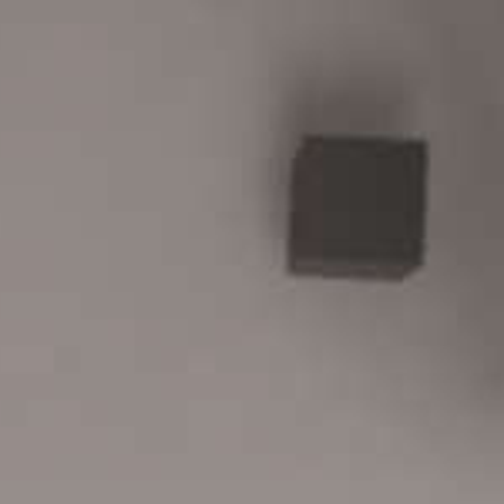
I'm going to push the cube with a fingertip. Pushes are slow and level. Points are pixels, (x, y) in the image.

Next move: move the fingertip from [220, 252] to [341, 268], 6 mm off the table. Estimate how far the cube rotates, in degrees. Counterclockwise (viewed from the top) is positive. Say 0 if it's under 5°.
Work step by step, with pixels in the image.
In the image, it goes mostly right.
The center of mass is at [354, 211]. Projected to the push's height, it's at [350, 217].
The push's line passes below the center of mass.
Pushing right, below the center of mass, turns it counterclockwise.
Answer: 23
